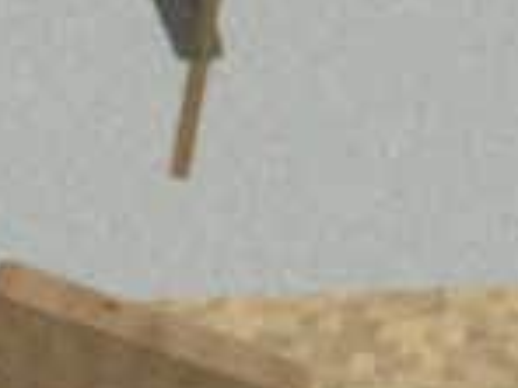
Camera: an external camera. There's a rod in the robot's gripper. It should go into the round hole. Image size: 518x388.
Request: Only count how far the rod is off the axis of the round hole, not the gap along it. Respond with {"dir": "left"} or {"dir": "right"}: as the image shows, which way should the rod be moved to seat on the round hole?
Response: {"dir": "left"}
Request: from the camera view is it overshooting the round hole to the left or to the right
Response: to the right
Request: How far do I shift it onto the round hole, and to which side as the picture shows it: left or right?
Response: 4.3 mm to the left
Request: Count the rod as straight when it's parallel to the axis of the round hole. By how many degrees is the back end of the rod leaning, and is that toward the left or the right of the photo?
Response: 9.5°, toward the left.
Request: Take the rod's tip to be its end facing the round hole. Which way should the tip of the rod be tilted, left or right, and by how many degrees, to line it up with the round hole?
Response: Left, 9.5 degrees
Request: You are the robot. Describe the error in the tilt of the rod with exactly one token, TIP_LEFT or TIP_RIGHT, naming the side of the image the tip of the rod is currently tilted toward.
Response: TIP_RIGHT
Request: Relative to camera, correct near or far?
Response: Near
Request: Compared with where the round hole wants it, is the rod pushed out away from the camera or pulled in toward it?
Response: Pushed out
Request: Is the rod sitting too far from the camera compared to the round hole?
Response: Yes
